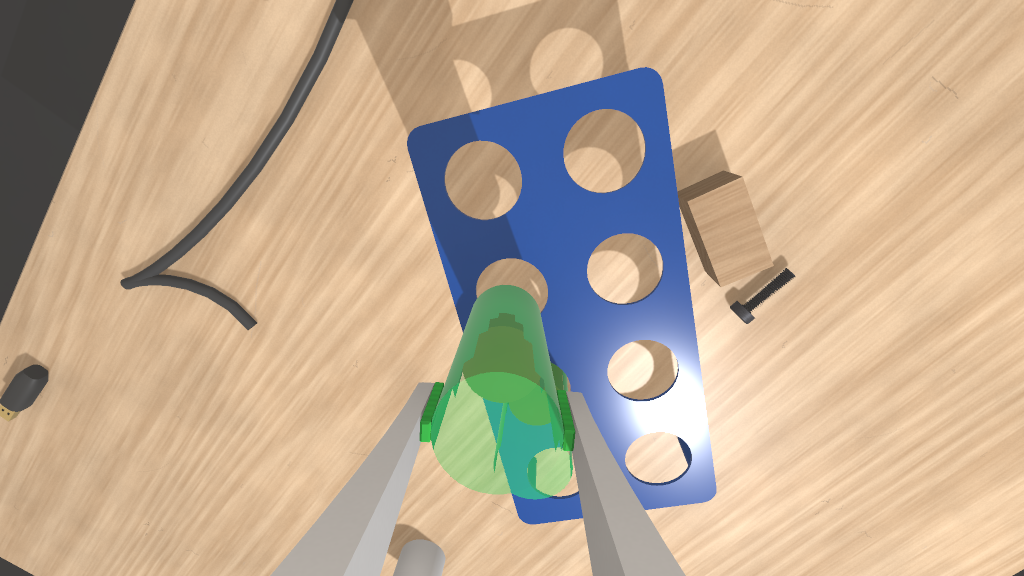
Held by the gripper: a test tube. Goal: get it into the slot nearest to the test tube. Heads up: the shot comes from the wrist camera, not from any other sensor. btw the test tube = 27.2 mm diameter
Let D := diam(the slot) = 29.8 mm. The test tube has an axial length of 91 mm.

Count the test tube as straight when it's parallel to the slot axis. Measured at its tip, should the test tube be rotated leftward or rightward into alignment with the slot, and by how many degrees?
Rightward, 2°
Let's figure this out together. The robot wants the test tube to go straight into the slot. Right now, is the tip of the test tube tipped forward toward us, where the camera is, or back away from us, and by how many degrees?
Back away from us, 9 degrees.
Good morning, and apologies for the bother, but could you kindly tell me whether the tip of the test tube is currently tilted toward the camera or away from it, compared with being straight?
Away
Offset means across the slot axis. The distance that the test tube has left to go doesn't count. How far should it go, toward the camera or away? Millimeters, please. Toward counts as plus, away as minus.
+6 mm
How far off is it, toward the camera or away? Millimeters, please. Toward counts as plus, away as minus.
-6 mm
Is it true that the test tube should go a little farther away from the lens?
No
